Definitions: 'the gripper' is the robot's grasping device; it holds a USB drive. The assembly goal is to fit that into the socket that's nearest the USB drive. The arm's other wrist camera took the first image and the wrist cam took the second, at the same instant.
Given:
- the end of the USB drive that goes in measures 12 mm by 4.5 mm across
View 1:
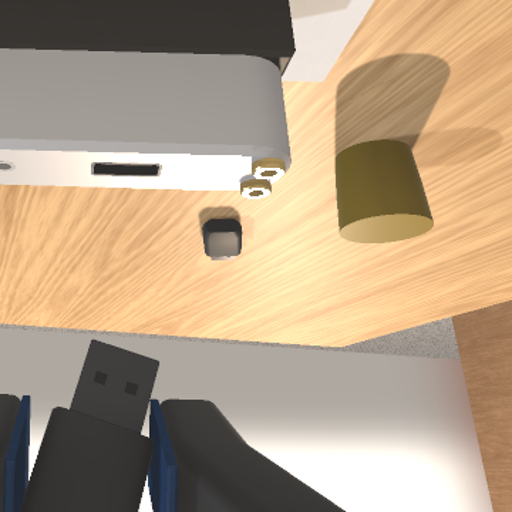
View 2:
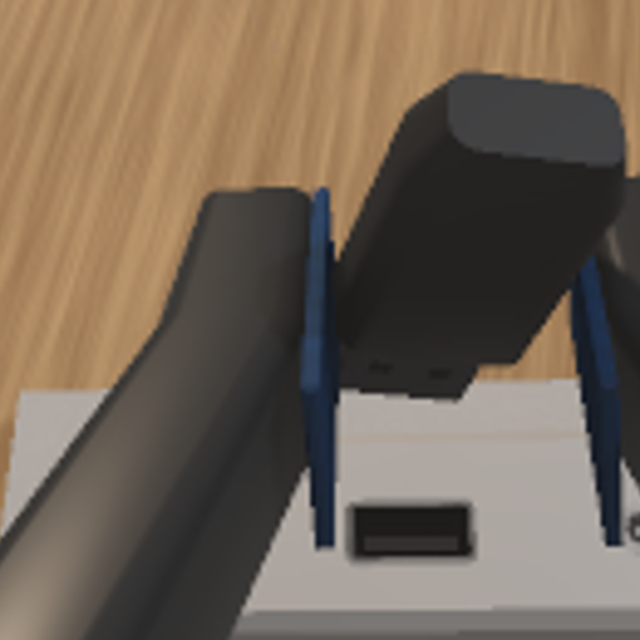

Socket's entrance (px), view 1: (126,169)
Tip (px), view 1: (124,351)
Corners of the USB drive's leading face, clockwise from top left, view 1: (91,338), (160,361), (157,365), (91,343)
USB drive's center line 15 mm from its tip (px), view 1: (98,442)
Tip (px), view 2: (393,371)
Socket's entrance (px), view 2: (410,531)
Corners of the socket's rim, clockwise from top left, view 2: (350,507), (468,505), (472,556), (351,558)
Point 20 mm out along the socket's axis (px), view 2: (400,451)
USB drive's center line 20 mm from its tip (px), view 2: (450,270)
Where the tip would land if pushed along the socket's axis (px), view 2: (411,515)
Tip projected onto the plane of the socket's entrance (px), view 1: (125,172)
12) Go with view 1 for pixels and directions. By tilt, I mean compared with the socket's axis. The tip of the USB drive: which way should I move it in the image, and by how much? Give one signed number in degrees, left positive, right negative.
16°
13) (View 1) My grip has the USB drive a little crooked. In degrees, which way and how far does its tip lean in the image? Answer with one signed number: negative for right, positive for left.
-16°
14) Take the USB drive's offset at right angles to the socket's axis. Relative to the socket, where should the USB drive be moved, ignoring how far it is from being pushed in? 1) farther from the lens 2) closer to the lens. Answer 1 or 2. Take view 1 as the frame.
2
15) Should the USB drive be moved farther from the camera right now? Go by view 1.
No
